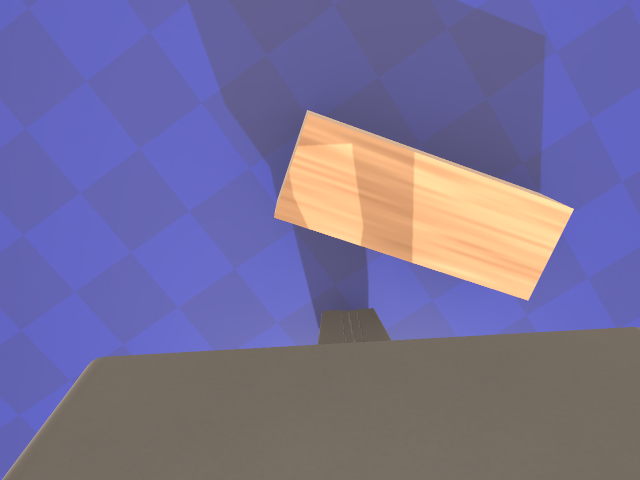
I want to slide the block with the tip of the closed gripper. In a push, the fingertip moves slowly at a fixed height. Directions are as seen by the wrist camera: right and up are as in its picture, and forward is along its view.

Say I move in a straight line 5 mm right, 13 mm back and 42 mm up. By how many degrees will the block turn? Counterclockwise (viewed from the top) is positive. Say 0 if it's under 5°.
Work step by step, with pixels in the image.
The push goes from (348, 335) to (369, 179).
In the image, it goes mostly up.
The center of mass is at (416, 204). Projected to the push's height, it's at (412, 200).
The push's line passes left of the center of mass.
Pushing up, left of the center of mass, turns it clockwise.
Answer: -35
